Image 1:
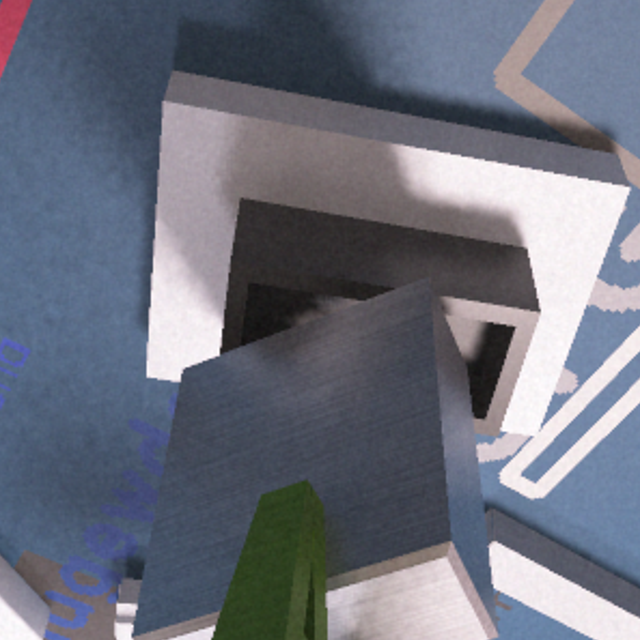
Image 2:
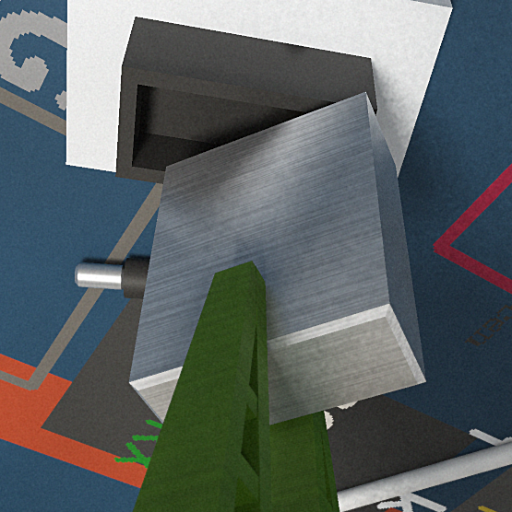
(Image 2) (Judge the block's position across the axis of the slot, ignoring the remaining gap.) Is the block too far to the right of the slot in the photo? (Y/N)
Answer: Y
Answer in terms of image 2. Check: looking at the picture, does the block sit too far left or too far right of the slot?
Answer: Too far right
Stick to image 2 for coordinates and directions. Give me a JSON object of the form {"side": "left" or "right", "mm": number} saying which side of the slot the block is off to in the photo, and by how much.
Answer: {"side": "right", "mm": 6.5}
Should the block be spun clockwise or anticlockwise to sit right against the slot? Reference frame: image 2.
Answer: clockwise
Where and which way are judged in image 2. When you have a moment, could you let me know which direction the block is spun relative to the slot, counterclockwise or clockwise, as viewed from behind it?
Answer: Counterclockwise
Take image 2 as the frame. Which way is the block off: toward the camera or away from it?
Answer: Away from the camera, 0.7 mm.
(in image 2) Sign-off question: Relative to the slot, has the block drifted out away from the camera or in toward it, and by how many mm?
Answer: Out away from the camera, 0.7 mm
